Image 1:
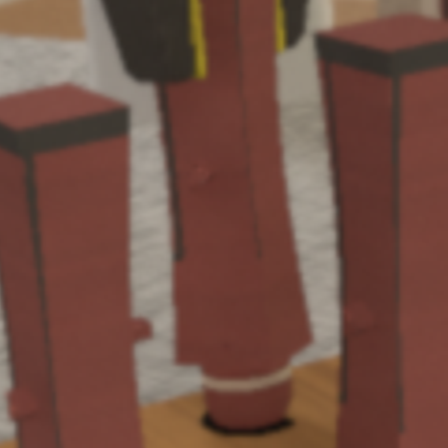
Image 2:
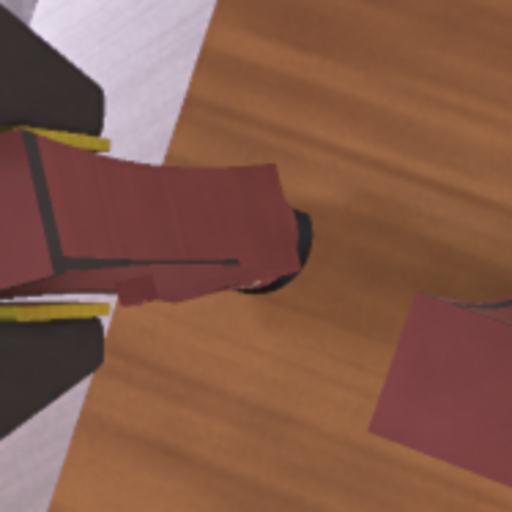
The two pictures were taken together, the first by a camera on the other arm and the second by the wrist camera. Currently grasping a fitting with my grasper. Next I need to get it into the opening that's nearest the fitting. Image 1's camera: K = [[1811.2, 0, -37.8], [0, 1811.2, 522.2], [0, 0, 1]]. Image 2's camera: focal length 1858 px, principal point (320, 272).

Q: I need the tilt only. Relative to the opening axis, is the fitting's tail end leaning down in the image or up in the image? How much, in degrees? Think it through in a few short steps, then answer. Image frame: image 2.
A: Tip at (254, 235)
50 mm back along its center line: (39, 227)
If it were straight, that would be at (74, 233)
The difference has a component of 5.1 px up in the image
At about 11.88 px/mm, that's 5.1 / 11.88 = 0.4 mm
Its tail end leans asin(0.4 / 50) = 0° that way
Final answer: 0°

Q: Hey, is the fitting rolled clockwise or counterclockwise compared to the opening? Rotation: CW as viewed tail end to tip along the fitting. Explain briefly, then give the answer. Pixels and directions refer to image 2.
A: Across its tip, its midline runs from (246, 202) to (262, 268)
Matched to the opening, that would run from (265, 203) to (243, 267)
So it's rolled about 34° counterclockwise
Final answer: Counterclockwise

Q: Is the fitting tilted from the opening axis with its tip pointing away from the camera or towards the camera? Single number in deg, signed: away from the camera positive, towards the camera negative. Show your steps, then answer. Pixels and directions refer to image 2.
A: If it were straight, the fitting would be seen about 17° from end-on
It's seen about 21° from end-on
Its tail end leans 21 - 17 = 4° away from the camera, so its tip points towards the camera
Final answer: -4

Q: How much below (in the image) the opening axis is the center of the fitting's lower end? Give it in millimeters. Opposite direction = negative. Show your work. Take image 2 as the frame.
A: Tip at (254, 235), opening at (254, 234)
Gap along the axis ≈ 0.5 mm
Pushed straight in, it lands at (255, 235)
Its miss has a component of 0.7 px down in the image
Scale that way ≈ 9.07 px/mm
Offset = 0.7 / 9.07 = 0.1 mm
Final answer: 0.1
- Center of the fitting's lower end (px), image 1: (250, 414)
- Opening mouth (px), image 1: (250, 417)
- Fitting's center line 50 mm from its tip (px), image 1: (210, 31)
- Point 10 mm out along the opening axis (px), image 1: (246, 346)
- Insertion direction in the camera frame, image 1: [0.12, 0.90, 0.42]
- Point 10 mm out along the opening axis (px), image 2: (225, 234)
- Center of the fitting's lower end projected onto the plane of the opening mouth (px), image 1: (250, 417)

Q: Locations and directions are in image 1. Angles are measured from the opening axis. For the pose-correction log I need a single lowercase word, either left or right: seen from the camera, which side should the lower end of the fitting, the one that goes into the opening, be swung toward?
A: left

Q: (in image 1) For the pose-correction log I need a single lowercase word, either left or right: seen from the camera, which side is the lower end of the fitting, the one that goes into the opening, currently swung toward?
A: right
